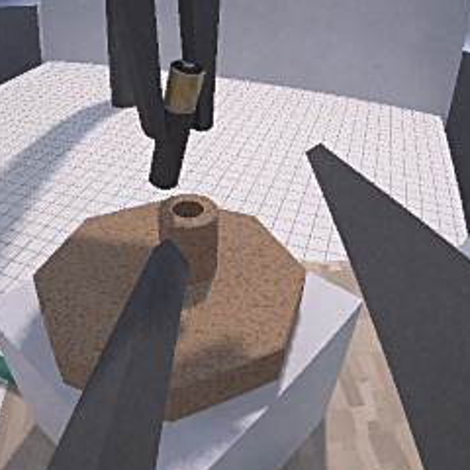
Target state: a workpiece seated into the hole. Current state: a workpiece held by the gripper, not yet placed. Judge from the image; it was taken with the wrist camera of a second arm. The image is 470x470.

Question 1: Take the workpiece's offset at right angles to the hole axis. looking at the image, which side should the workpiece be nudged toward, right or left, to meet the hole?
right
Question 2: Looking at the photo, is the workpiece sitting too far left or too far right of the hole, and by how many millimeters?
Too far left, 8.5 mm
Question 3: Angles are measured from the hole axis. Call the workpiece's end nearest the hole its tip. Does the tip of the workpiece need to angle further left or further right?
Further right
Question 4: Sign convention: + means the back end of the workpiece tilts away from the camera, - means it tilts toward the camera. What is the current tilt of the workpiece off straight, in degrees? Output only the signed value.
-9
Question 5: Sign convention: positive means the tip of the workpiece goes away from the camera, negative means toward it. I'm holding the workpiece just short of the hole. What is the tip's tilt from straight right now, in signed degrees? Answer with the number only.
9
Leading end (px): (163, 180)
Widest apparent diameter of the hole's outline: 31 px
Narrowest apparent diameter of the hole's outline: 17 px
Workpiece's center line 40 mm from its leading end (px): (185, 78)
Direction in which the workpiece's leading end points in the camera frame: [-0.26, 0.72, 0.64]
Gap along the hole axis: 10.8 mm
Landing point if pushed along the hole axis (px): (164, 206)
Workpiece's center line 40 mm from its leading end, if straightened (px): (160, 69)
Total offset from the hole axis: 8.7 mm
